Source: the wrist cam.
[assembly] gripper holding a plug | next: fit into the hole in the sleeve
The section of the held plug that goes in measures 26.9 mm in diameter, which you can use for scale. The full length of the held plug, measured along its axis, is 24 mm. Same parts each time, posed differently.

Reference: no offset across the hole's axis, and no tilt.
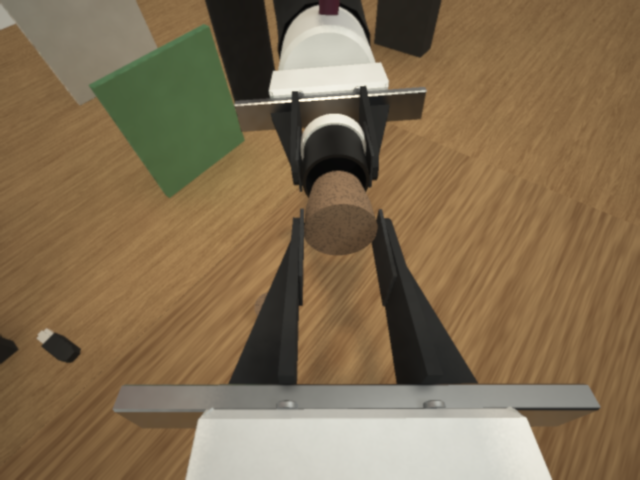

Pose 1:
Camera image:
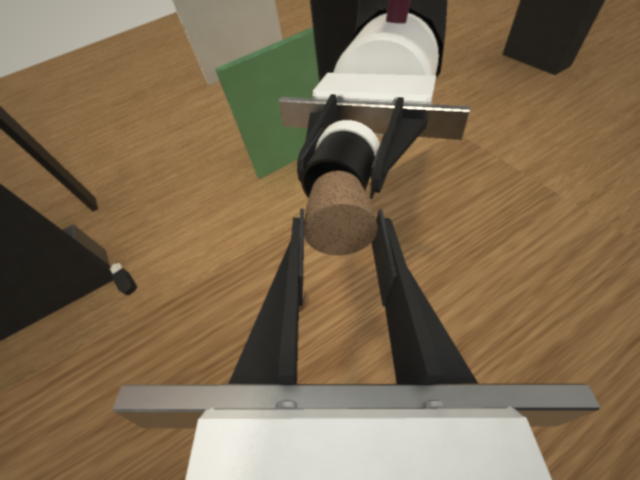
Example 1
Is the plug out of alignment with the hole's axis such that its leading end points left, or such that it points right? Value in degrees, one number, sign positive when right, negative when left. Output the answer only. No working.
-18.4
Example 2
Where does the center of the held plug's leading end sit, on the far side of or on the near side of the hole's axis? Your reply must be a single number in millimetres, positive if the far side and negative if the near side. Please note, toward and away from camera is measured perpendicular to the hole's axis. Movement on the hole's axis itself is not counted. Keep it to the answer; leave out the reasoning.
-4.4
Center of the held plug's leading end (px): x=336, y=192
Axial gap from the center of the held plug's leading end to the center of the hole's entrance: 6.4 mm

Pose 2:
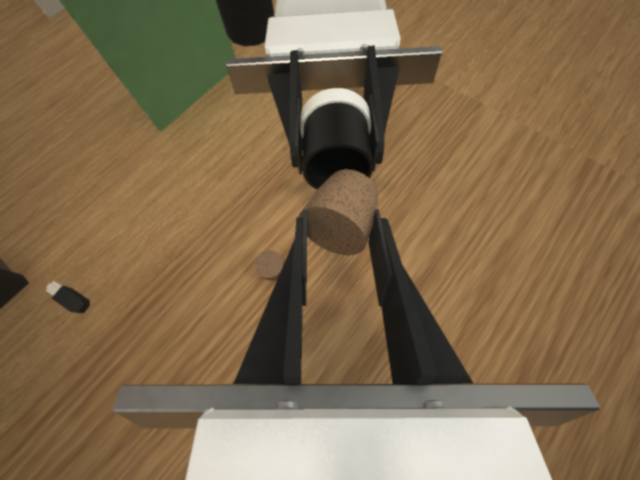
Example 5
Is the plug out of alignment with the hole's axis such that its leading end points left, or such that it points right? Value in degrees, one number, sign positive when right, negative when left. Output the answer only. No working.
+24.4
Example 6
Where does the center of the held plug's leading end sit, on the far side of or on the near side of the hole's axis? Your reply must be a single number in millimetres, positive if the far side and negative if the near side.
+4.3
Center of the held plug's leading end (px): x=353, y=189
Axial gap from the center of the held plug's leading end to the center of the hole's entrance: 7.4 mm

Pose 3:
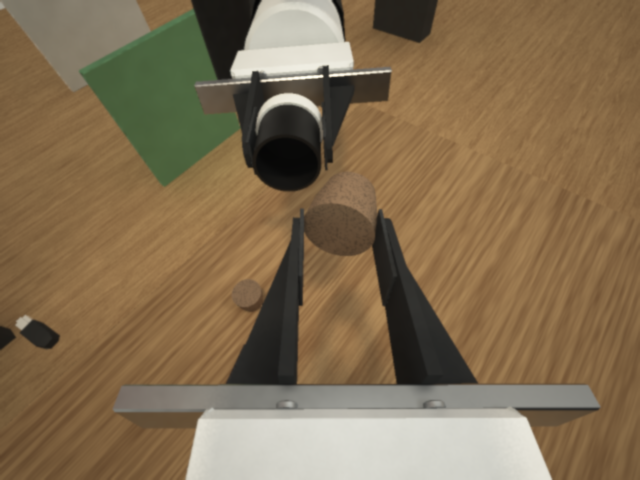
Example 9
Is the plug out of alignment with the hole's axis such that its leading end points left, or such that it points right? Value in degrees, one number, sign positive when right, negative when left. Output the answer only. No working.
+16.0
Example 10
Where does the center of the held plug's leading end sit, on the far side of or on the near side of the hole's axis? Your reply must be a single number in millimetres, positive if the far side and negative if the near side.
+7.9
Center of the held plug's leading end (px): x=350, y=192
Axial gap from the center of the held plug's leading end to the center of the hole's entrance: 10.2 mm
